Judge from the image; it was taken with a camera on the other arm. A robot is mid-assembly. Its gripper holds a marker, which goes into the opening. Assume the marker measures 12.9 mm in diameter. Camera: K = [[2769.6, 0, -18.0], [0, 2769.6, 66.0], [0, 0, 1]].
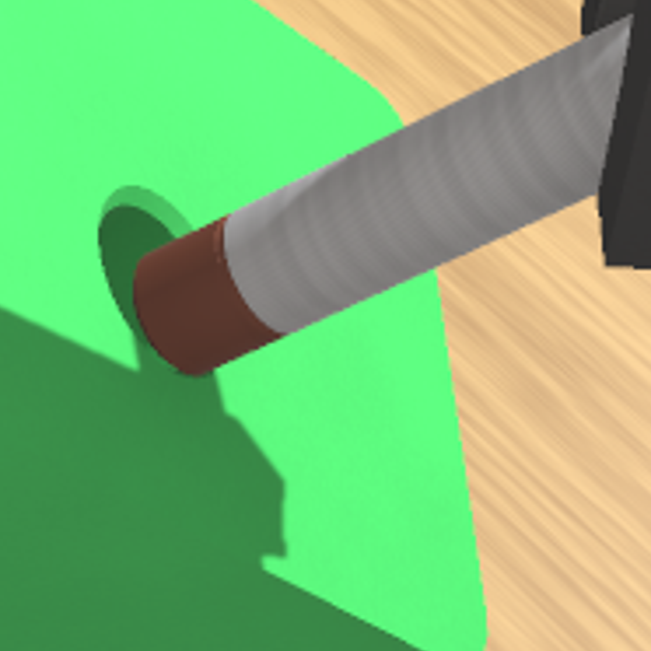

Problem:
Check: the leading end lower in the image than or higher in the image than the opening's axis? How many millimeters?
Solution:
3 mm lower
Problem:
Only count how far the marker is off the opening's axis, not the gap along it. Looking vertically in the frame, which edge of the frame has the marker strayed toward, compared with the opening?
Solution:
The bottom edge
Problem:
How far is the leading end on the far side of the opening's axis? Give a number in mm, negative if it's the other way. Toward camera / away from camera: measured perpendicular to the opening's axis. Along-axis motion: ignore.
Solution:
-3
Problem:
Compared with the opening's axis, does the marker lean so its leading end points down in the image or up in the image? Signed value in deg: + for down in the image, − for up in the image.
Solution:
0
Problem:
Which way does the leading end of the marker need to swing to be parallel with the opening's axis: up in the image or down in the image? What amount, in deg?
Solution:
0°
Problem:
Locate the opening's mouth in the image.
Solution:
[165, 281]
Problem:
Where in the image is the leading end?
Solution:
[168, 317]
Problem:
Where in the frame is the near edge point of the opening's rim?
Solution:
[123, 300]
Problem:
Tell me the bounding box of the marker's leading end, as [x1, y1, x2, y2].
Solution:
[132, 265, 202, 369]
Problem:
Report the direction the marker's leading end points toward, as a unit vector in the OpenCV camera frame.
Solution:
[-0.74, 0.42, 0.52]
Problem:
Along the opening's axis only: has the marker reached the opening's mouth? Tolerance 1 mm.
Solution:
yes
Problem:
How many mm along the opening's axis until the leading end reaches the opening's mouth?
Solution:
0 mm
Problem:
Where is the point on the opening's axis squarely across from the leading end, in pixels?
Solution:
[167, 280]
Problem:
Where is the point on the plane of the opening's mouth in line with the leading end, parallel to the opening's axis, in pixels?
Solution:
[166, 318]
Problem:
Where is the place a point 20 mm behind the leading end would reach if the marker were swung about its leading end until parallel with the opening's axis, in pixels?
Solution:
[333, 239]
